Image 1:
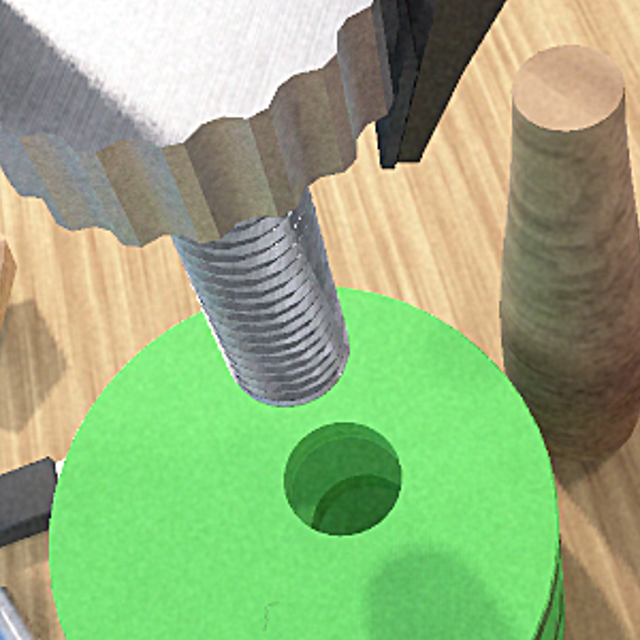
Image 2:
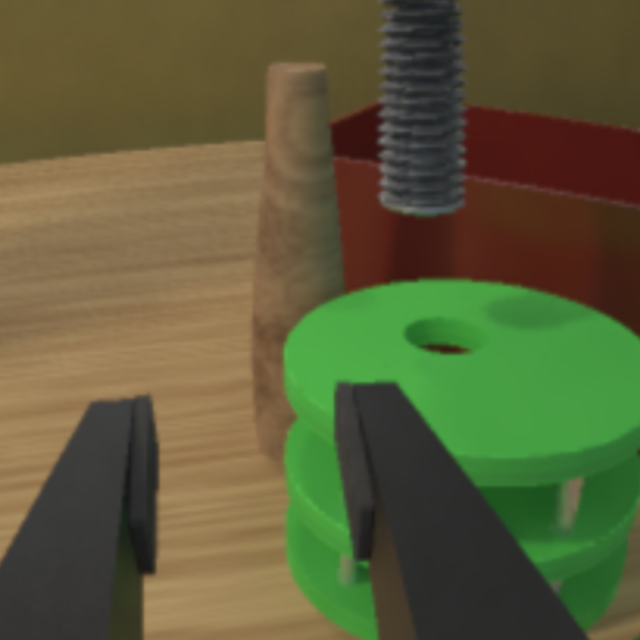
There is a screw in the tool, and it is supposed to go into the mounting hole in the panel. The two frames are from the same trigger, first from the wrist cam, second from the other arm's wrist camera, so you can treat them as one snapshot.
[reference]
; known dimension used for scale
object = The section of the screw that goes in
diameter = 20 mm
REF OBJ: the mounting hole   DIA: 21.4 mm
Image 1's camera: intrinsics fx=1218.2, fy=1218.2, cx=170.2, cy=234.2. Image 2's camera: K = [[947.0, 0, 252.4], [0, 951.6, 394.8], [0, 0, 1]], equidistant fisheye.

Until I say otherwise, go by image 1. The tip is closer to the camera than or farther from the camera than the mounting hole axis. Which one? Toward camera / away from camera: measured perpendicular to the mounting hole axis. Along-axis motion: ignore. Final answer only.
Farther

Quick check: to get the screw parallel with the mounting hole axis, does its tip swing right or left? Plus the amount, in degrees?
Right, 2.7°

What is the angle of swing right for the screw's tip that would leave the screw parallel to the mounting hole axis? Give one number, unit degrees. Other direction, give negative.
2.7
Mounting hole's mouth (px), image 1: (342, 477)
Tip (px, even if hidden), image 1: (289, 354)
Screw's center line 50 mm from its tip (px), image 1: (226, 175)
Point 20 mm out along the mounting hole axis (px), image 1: (322, 435)
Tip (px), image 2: (422, 203)
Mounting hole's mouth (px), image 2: (446, 335)
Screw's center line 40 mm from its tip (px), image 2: (422, 30)
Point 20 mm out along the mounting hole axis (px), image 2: (451, 259)
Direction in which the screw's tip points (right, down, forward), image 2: [0.04, 0.89, 0.44]
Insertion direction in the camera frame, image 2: [0.02, 0.88, 0.48]
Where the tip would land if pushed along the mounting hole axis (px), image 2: (415, 339)
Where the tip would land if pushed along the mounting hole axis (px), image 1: (327, 436)

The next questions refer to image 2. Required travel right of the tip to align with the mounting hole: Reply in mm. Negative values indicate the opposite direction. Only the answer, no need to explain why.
7.5

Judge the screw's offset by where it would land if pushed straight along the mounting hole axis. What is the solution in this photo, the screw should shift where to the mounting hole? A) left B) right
B
